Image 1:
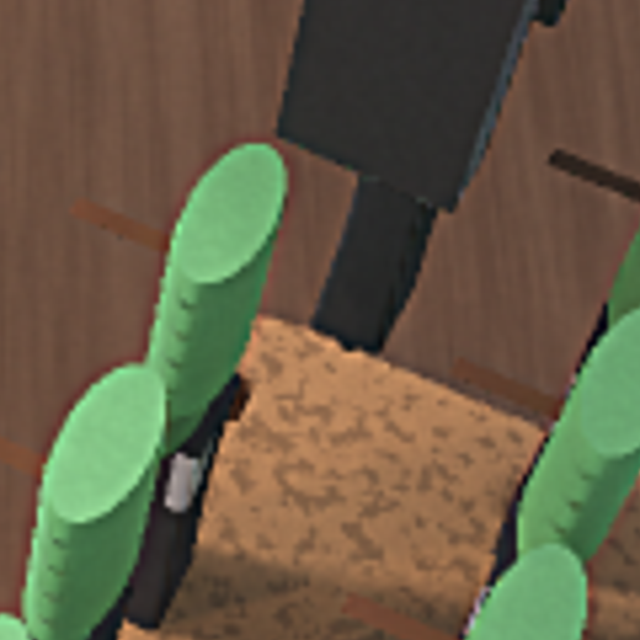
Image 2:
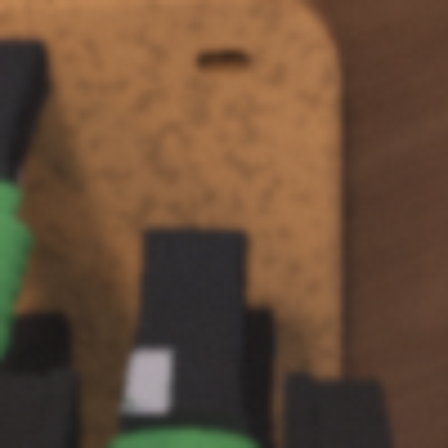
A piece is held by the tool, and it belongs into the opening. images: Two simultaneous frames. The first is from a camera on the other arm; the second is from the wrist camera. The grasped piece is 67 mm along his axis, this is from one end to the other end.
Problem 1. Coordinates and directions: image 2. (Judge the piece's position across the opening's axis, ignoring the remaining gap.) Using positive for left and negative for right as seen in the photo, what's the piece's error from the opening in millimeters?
+1.8 mm
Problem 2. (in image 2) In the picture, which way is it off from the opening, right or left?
left
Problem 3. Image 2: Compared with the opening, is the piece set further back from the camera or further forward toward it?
Further back
